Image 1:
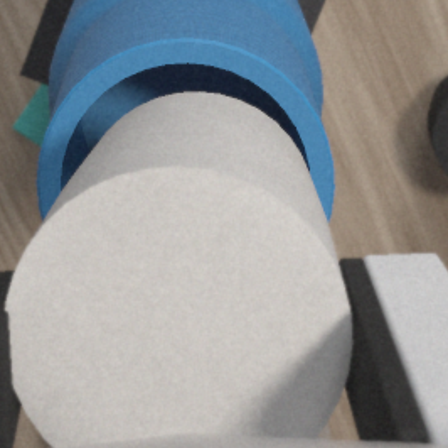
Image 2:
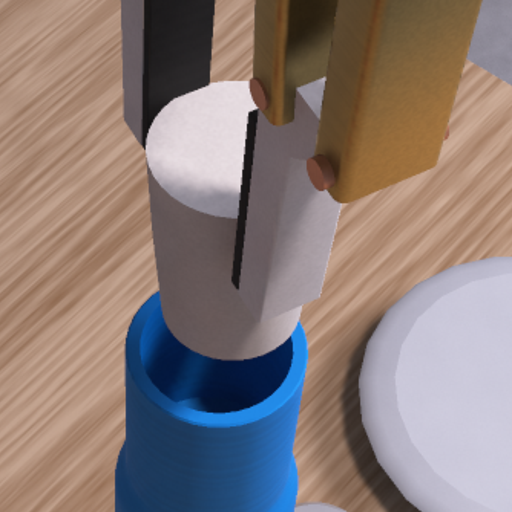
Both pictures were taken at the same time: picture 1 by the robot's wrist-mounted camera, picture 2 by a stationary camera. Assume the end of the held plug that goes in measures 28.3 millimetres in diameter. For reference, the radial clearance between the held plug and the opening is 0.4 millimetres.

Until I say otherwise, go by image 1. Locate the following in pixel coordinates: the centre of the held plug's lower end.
[196, 207]
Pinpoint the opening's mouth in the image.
[185, 186]
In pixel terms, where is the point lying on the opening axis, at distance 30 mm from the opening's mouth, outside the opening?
[185, 261]
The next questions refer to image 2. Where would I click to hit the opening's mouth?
[216, 347]
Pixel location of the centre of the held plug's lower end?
[231, 303]
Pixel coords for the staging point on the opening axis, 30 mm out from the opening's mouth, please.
[223, 254]
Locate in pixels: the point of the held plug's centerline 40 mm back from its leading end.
[238, 155]
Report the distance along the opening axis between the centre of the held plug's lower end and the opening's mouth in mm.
15.4 mm
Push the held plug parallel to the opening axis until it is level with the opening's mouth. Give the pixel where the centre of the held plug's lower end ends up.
[227, 349]
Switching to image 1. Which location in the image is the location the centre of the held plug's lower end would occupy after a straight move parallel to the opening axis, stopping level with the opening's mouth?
[195, 172]
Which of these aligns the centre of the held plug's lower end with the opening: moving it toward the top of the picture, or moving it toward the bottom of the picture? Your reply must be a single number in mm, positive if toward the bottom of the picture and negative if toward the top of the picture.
1.7
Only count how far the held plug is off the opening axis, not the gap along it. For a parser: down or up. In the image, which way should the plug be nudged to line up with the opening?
down
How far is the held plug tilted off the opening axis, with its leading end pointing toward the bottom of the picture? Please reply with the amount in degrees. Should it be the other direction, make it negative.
0
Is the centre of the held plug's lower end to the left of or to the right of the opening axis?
Right
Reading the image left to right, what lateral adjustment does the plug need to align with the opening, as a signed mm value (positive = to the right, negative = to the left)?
-1.2 mm
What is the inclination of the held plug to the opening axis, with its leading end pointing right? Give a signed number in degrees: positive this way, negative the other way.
3
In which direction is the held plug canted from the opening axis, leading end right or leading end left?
Right
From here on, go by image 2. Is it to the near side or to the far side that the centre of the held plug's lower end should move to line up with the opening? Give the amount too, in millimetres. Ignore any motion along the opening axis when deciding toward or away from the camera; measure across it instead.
Far side, 0.2 mm
